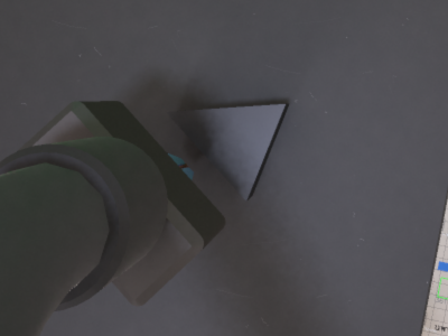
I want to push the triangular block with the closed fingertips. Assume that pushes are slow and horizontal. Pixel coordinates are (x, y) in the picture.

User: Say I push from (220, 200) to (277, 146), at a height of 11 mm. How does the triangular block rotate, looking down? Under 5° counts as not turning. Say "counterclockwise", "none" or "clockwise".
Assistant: counterclockwise
